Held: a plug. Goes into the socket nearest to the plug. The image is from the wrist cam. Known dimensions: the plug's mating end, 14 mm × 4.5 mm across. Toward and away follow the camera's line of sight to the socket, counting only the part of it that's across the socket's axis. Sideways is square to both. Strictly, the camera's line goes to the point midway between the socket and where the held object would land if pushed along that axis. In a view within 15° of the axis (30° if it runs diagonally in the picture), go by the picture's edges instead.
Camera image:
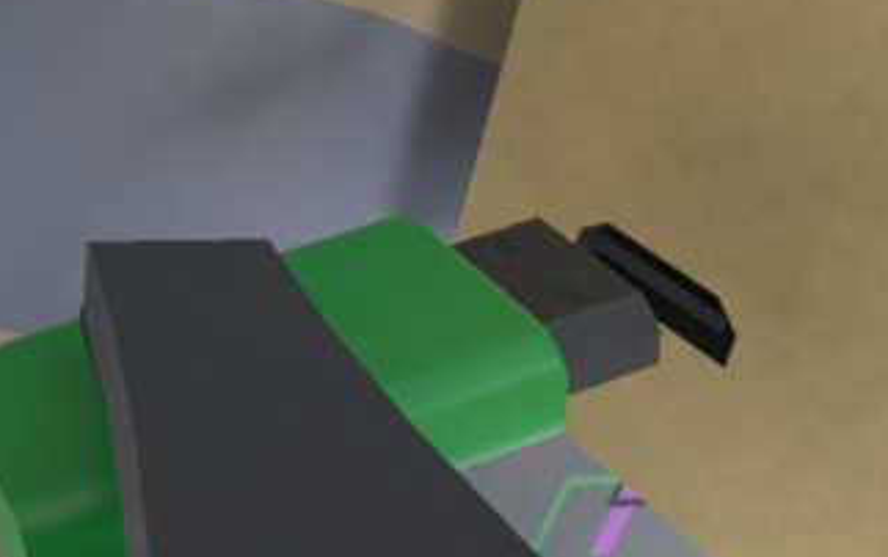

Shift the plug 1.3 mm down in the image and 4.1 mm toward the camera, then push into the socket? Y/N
No. That move goes the wrong way. Swing the plug's tail end 7° up in the image and 13° toward the camera, pivoting on its tip. Roll it 3° clockwise, as seen from its tail end. Shift the plug 1.3 mm down in the image and 4.1 mm away from the camera. Then push it straight in.

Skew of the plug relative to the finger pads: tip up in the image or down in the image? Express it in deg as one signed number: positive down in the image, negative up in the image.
-10

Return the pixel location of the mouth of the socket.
(652, 284)

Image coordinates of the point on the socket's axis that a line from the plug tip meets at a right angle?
(551, 304)

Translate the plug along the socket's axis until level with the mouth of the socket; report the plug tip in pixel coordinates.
(690, 258)
